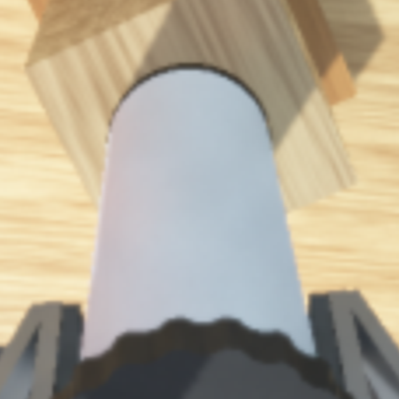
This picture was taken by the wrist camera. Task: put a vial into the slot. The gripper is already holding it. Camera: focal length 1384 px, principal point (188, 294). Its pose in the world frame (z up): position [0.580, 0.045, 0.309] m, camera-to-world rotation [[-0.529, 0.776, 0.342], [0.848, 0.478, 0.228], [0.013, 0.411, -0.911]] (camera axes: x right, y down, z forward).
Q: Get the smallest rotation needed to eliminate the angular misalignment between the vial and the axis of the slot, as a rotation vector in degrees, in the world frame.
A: [0, 0, 0]

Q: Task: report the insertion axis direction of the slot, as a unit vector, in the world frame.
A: [0.00, 0.00, -1.00]

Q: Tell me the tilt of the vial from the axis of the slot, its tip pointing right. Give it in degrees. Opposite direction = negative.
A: 0

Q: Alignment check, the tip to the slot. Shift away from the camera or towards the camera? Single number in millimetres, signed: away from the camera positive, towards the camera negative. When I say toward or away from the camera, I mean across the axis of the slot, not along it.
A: -0.3

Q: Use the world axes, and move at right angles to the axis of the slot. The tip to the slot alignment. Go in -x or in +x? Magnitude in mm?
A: 0.3 mm -x

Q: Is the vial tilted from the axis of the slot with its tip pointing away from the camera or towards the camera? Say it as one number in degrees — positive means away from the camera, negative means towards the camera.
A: 0

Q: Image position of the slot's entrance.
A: (189, 143)

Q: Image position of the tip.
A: (188, 147)

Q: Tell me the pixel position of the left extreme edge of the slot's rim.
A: (107, 146)

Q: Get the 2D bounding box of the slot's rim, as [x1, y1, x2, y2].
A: [107, 62, 271, 219]

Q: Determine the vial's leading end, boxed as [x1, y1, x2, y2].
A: [116, 76, 261, 214]

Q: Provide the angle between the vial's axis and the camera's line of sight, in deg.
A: 18

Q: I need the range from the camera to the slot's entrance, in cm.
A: 24.6 cm

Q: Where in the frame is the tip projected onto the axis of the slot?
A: (189, 145)
